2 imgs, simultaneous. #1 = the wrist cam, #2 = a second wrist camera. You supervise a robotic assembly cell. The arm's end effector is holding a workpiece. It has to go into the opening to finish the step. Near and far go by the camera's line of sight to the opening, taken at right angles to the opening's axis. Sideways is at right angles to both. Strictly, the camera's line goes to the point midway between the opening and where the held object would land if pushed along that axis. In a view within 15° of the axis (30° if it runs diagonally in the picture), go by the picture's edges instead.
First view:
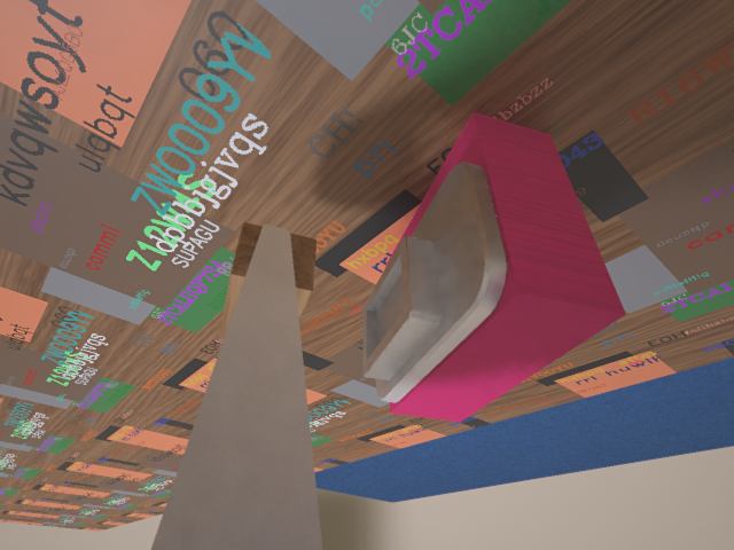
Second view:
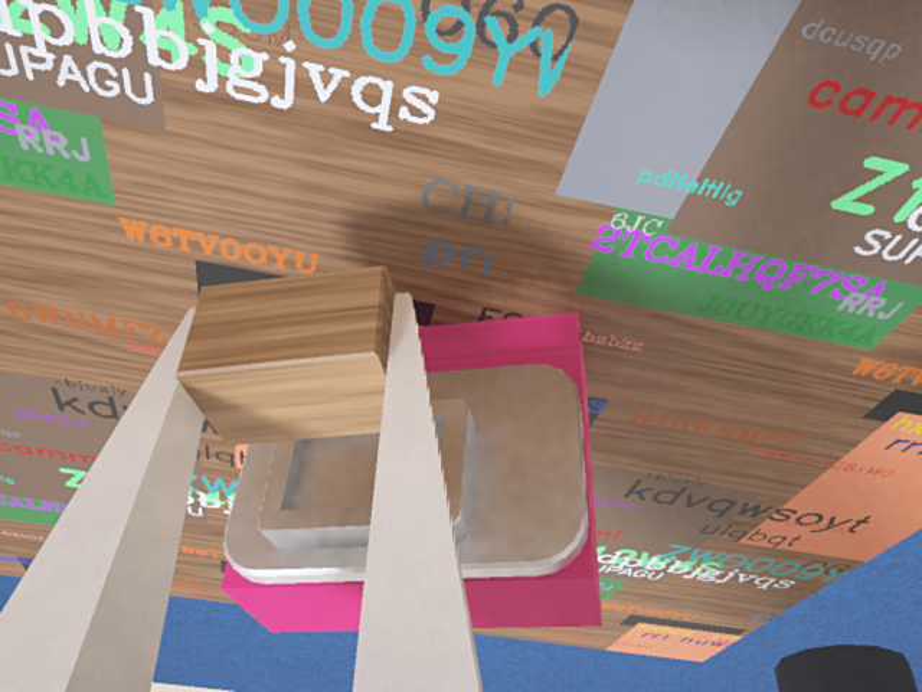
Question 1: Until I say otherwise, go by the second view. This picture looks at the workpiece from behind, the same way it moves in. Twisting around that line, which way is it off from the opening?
Counterclockwise.
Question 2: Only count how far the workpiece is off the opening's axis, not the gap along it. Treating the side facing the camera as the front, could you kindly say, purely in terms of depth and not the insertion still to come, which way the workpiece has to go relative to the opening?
Toward the back
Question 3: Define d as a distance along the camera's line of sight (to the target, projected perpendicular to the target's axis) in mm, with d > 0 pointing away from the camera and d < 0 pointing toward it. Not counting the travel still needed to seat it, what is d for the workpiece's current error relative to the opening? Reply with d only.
-1.5
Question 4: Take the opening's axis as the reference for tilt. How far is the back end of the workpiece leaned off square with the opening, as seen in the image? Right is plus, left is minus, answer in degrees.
2°
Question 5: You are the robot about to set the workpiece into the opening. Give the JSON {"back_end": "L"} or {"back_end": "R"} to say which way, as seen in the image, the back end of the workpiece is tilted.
{"back_end": "R"}
